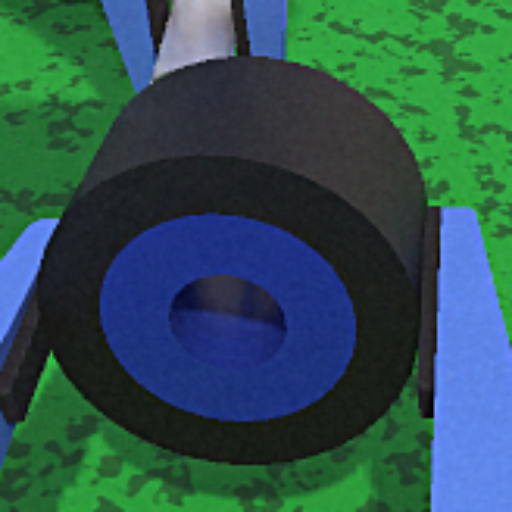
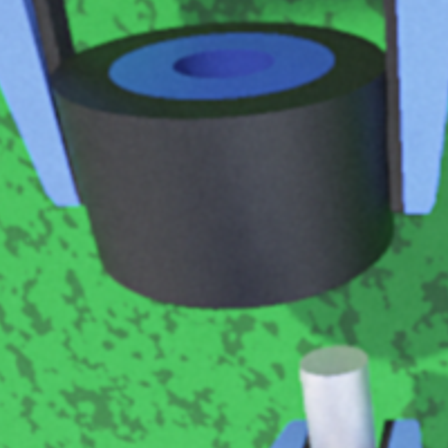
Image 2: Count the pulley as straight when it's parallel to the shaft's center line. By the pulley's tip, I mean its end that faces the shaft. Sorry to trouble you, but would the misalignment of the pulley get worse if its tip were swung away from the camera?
Yes
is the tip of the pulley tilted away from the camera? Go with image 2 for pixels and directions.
yes
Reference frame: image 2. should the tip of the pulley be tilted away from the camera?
no
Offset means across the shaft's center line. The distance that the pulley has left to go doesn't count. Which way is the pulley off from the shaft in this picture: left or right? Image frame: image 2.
left
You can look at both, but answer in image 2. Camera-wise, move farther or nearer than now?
Nearer
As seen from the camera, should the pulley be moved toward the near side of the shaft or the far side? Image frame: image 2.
near
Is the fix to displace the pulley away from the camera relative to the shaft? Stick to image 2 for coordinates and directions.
No
